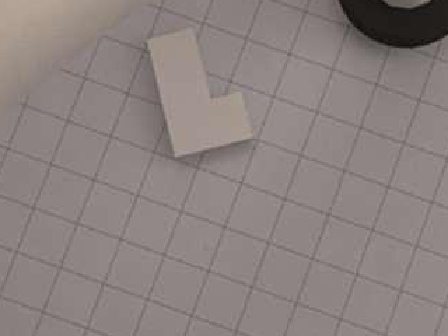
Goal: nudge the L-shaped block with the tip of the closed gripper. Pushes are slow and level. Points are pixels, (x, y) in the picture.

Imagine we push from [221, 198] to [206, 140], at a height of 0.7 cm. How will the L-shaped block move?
It slides along with almost no turn.
